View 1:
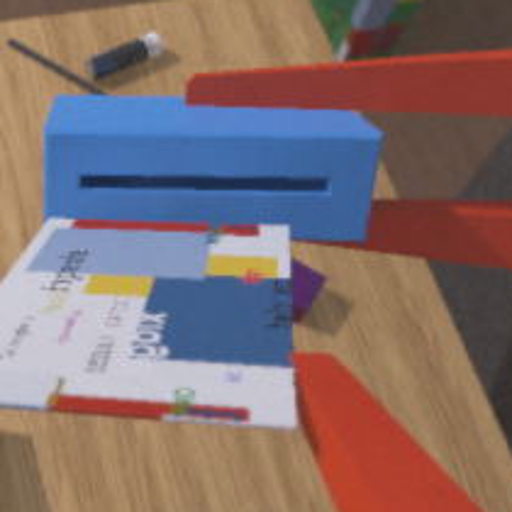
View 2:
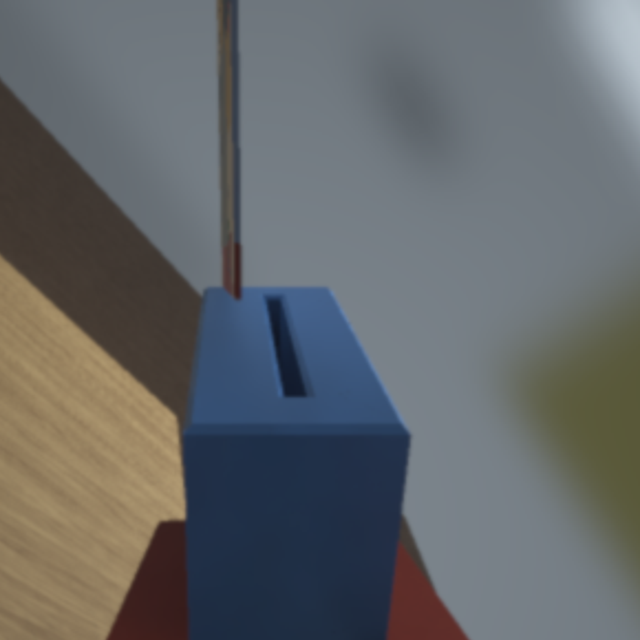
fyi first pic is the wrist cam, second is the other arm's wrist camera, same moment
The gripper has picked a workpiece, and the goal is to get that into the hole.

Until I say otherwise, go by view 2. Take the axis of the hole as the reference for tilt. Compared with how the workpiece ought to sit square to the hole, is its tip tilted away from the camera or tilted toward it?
Toward it
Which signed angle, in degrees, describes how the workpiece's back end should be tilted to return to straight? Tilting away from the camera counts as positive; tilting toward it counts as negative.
-9°
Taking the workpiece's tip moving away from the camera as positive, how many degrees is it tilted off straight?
-9°
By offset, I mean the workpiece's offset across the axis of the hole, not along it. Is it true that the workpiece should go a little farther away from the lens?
No
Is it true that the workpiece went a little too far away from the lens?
Yes
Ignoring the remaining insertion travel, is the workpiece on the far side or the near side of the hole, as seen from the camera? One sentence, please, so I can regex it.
It is on the far side.
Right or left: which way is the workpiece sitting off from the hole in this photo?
left
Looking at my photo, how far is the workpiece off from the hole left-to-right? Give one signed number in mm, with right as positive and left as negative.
-8.3 mm
